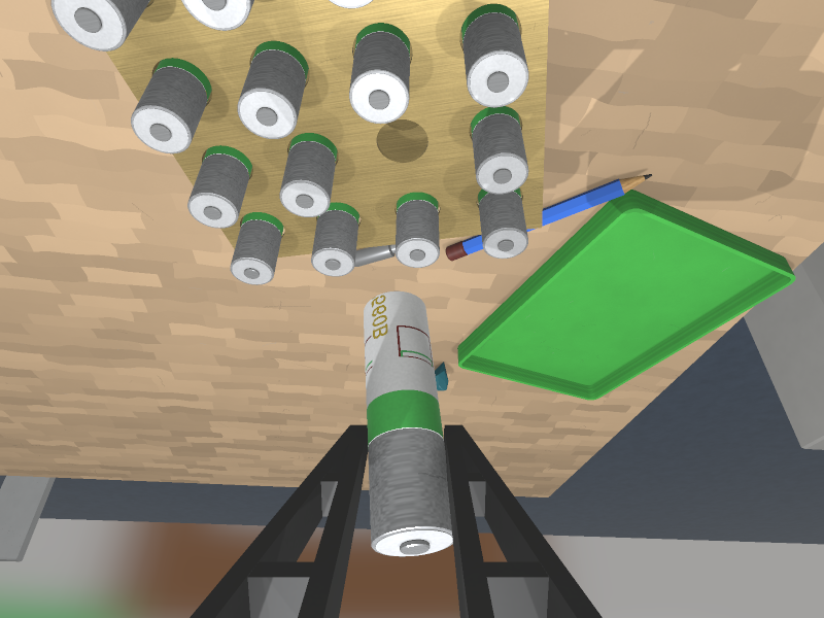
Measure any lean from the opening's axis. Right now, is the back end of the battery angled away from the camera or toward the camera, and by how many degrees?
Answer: Toward the camera, 5 degrees
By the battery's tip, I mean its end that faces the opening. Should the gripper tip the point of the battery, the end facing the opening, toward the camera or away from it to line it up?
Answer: Toward the camera
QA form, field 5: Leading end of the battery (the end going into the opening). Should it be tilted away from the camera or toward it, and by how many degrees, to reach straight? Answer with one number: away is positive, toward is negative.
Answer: -5°
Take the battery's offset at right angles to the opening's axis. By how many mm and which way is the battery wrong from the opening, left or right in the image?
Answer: 0.9 mm left
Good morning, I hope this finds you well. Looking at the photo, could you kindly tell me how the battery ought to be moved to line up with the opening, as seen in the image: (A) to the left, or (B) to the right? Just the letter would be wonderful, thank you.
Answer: B
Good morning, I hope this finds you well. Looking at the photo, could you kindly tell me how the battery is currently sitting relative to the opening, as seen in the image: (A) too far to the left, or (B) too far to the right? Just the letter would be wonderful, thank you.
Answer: A
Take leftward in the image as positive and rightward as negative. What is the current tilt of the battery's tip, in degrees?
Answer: 5°
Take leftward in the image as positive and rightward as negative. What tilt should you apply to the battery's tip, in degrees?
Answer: -5°
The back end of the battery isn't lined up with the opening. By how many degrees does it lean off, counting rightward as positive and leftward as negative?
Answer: +5°
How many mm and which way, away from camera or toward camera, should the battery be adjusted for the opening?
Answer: 2.3 mm away from the camera.
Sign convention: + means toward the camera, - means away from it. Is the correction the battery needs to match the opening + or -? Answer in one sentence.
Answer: The correction is -.
